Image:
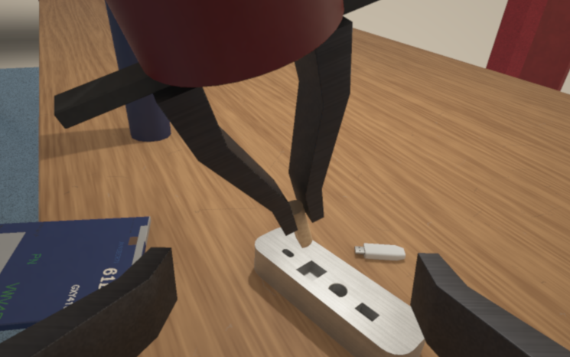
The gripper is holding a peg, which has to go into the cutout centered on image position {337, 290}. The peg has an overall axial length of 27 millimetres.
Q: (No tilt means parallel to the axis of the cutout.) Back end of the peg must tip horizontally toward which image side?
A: Right

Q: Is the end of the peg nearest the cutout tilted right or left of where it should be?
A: right

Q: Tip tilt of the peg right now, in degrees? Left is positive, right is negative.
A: -13°

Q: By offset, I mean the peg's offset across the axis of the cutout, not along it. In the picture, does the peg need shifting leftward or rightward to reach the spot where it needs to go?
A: It needs shifting rightward.

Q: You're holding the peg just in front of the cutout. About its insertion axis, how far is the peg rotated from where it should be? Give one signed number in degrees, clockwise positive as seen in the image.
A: +20°

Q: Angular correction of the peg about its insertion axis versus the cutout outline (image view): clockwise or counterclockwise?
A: counterclockwise

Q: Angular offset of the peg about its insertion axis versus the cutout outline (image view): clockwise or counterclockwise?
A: clockwise

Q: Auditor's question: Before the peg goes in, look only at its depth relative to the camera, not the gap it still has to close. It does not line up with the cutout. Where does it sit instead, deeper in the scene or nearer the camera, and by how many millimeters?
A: Nearer the camera, 4.5 mm

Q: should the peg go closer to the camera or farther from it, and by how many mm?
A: farther from the camera, 4.5 mm

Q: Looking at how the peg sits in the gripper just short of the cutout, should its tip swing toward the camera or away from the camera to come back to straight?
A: Its tip should swing 18° toward the camera.

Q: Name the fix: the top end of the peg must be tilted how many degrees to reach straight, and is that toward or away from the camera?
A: 18 degrees away from the camera
